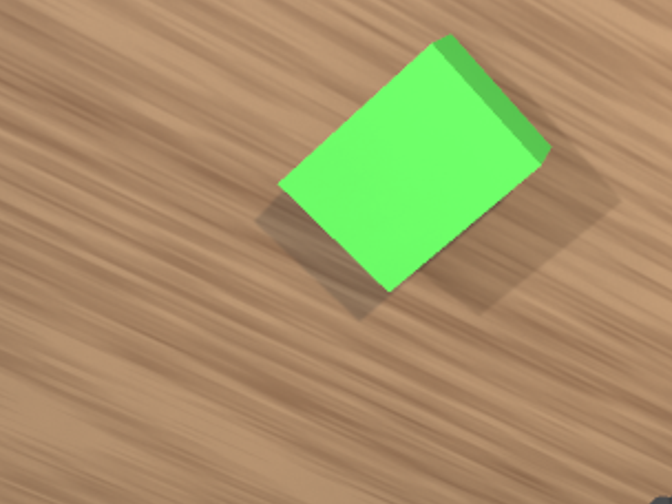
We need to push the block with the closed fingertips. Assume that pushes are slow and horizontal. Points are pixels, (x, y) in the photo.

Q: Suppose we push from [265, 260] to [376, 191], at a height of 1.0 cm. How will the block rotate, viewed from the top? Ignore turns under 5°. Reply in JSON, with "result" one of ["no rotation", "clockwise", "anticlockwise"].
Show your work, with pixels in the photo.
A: In the photo, it goes mostly right.
The center of mass is at [419, 164].
The push's line passes through the center of mass.
Pushing right, through the center of mass, slides it with almost no turn.
Answer: {"result": "no rotation"}
